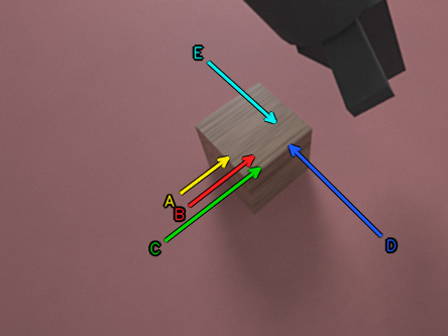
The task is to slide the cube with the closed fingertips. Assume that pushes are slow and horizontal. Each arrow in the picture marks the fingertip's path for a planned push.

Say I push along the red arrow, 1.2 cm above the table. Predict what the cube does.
It slides along with almost no turn.

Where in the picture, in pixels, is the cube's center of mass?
(256, 148)

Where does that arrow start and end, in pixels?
From (189, 205) to (252, 157)
